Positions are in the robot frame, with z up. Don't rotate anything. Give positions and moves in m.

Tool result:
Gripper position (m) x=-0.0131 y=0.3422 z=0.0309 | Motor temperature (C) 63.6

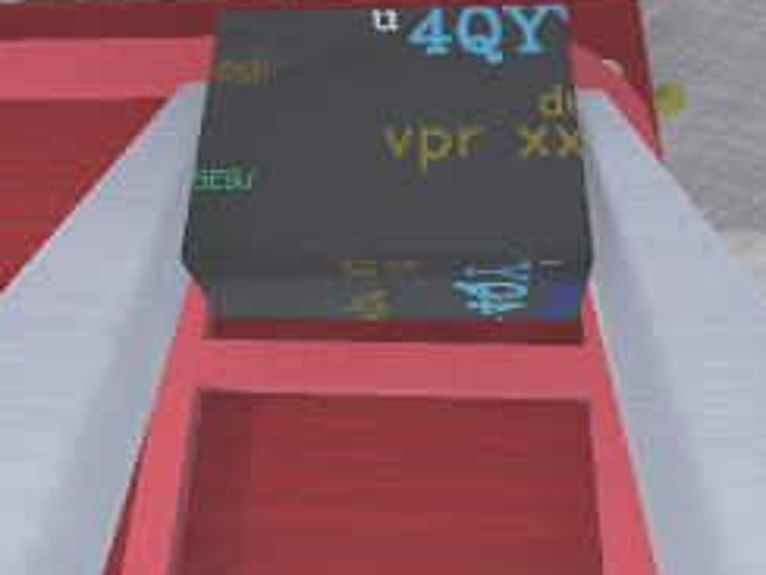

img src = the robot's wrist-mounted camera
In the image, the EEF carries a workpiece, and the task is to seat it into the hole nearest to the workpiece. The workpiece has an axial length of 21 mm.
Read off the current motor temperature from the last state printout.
63.6 C
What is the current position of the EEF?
x=-0.0131 y=0.3422 z=0.0309
